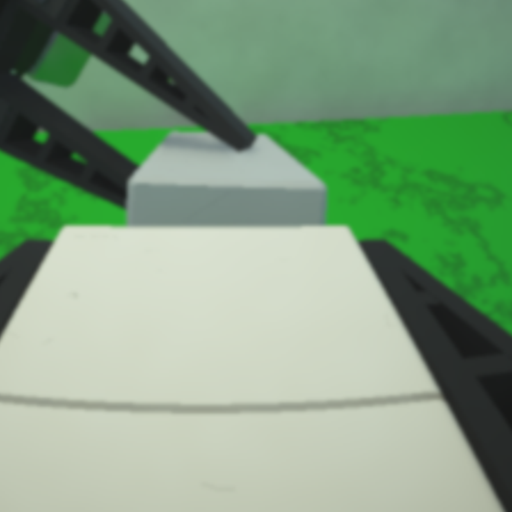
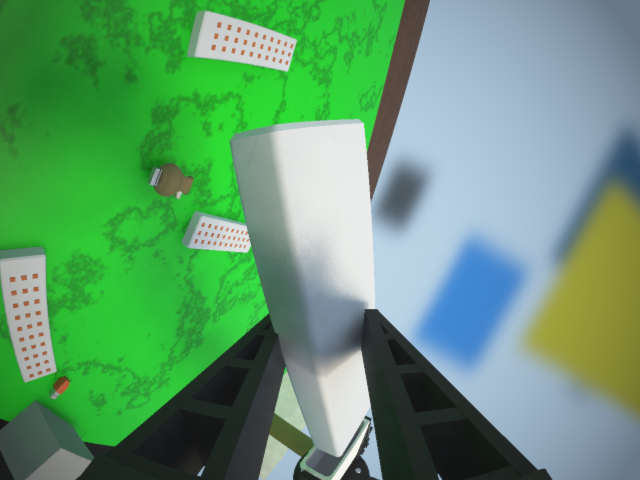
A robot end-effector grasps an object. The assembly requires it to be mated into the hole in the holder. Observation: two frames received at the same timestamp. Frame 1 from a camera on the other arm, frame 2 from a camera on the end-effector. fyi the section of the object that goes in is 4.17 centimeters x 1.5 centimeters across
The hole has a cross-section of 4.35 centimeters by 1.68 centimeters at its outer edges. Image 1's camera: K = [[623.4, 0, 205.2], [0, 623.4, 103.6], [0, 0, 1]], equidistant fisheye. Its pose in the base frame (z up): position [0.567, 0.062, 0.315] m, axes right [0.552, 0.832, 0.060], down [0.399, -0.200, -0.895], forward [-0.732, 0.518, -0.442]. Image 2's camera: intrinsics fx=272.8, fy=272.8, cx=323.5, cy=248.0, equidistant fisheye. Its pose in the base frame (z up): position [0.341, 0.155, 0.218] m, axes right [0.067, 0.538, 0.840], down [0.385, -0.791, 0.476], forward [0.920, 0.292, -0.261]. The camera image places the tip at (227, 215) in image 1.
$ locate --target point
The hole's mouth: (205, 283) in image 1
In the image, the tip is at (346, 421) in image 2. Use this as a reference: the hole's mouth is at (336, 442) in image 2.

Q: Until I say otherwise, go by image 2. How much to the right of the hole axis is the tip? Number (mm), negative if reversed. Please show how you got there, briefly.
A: Tip at (346, 421), hole at (336, 442)
Gap along the axis ≈ 27.3 mm
Pushed straight in, it lands at (342, 438)
Its miss has a component of 5.4 px to the right
Scale that way ≈ 1.7 px/mm
Offset = 5.4 / 1.7 = 3.2 mm
=> 3.2

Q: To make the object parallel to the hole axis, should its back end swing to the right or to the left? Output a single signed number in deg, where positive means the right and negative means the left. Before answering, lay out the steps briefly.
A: Tip at (346, 421)
50 mm back along its center line: (338, 360)
If it were straight, that would be at (357, 368)
The difference has a component of 19.8 px to the left
At about 2.63 px/mm, that's 19.8 / 2.63 = 7.5 mm
Its back end leans asin(7.5 / 50) = 9° that way, so its tip points to the right
=> 9

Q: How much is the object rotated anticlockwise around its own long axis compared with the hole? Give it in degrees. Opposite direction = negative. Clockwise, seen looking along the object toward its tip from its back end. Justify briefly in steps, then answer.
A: Across its tip, its midline runs from (336, 417) to (357, 425)
Matched to the hole, that would run from (336, 416) to (357, 425)
So it's rolled about 2° anticlockwise
=> 2

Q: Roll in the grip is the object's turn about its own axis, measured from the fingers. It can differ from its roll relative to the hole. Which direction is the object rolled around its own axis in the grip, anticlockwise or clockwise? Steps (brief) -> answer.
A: Across its tip, its midline runs from (336, 417) to (357, 425)
Square in the fingers, that would run from (334, 422) to (358, 420)
So it's rolled about 29° clockwise
=> clockwise

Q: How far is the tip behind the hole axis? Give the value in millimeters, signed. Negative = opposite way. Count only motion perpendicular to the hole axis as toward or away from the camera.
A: 3.5

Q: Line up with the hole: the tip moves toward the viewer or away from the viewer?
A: toward

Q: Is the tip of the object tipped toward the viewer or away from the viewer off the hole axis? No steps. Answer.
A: toward

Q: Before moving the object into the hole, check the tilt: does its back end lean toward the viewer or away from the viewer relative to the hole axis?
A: away
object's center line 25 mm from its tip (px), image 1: (224, 195)
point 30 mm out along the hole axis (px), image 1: (205, 218)
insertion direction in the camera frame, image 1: [0.00, 0.19, -0.98]
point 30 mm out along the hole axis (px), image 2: (339, 424)
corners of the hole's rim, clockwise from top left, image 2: (342, 410), (366, 421), (328, 478), (303, 463)
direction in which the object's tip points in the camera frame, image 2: [0.12, 0.90, 0.42]
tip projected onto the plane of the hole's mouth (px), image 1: (232, 274)
